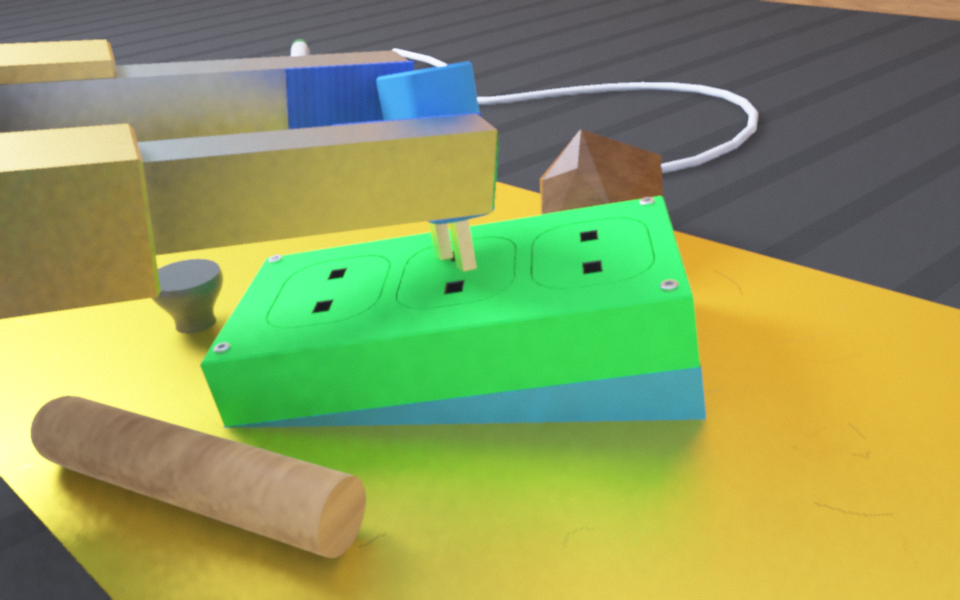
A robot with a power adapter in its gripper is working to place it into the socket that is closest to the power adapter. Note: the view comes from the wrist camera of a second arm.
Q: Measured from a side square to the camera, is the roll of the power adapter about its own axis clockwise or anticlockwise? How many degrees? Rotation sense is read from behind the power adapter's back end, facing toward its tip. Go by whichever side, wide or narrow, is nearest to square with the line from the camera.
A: 16° anticlockwise
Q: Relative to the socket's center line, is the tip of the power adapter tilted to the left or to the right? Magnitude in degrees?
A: 3° left
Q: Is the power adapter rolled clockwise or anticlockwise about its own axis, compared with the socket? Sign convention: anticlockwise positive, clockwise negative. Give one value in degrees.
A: 26
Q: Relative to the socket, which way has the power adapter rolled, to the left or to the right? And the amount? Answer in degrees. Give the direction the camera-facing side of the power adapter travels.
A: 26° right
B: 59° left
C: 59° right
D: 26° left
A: A
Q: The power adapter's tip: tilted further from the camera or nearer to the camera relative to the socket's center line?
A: Nearer
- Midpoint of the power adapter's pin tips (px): (455, 263)
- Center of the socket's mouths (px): (457, 270)
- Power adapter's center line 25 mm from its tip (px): (440, 182)
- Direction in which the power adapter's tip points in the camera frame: [0.17, 0.95, 0.26]
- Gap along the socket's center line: 2.9 mm
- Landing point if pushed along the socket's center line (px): (457, 272)
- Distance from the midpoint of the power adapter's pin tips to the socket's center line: 1.2 mm
